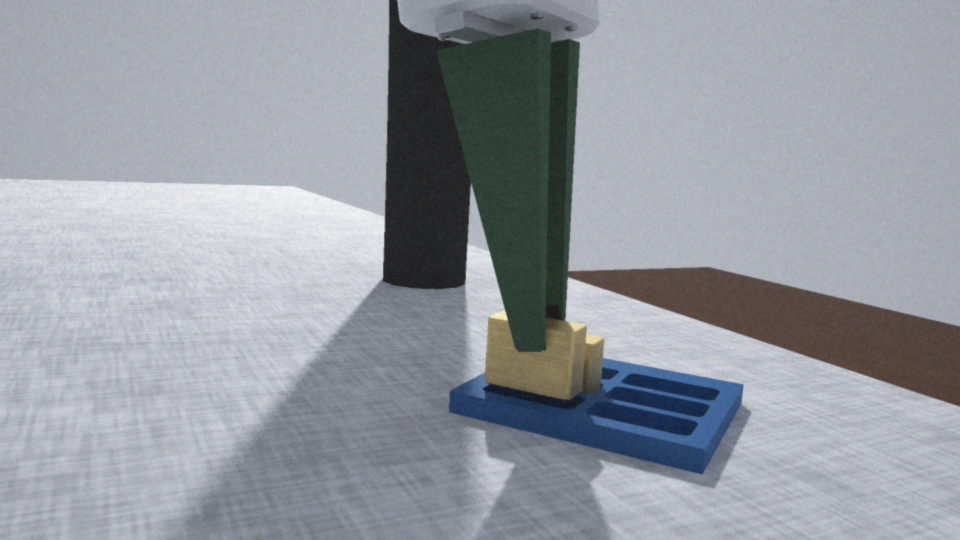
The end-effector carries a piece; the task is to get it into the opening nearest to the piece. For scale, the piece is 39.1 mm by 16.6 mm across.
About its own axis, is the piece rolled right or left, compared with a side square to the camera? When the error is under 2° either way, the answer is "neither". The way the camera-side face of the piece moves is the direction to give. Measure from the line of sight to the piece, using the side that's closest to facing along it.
Left
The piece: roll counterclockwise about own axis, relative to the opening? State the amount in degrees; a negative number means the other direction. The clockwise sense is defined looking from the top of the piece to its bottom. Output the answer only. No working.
0
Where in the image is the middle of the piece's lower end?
(532, 386)
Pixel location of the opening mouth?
(533, 393)
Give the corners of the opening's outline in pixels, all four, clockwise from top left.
(479, 389), (499, 378), (587, 397), (571, 410)
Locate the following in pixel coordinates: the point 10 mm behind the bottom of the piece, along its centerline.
(534, 363)
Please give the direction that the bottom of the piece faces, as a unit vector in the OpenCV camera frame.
[-0.06, 0.98, 0.17]
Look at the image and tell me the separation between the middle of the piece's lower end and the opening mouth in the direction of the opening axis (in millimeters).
3.1 mm
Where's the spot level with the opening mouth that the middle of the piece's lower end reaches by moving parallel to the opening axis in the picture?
(532, 393)
